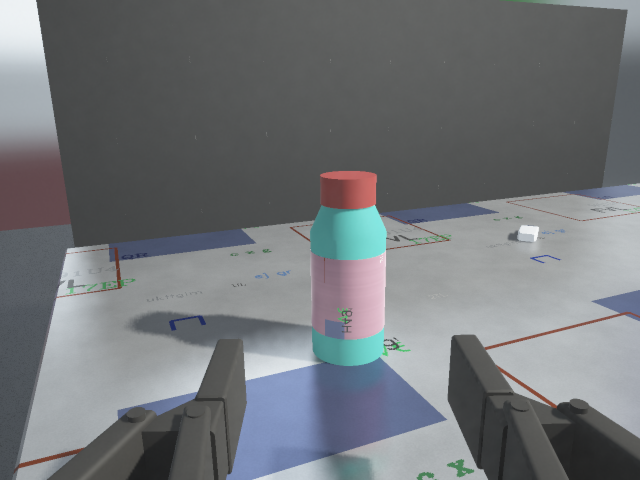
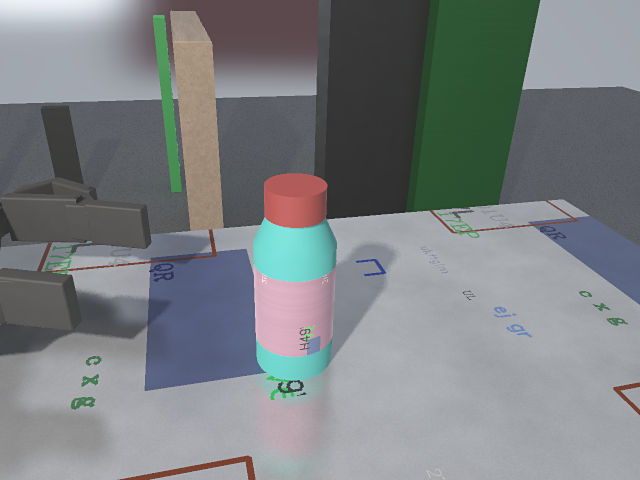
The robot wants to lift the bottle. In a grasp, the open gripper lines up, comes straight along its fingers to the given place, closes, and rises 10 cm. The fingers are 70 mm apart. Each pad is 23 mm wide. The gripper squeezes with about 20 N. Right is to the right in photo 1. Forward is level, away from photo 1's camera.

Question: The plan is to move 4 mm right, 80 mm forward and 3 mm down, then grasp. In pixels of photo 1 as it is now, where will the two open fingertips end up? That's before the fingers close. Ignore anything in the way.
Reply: (276, 291) and (416, 289)

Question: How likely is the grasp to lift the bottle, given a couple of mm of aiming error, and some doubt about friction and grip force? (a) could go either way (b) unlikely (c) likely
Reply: b

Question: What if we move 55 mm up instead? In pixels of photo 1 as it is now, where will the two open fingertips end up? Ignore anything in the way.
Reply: (235, 215) and (459, 211)

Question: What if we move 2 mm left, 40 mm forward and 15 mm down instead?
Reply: (255, 354) and (419, 351)

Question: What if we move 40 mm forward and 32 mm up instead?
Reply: (255, 249) and (428, 246)

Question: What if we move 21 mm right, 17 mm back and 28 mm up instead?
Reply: (303, 317) and (540, 313)

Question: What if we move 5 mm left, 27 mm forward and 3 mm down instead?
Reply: (242, 342) and (418, 339)

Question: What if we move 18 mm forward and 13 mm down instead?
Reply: (253, 377) and (435, 373)

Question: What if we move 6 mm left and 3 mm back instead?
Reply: (226, 378) and (434, 374)
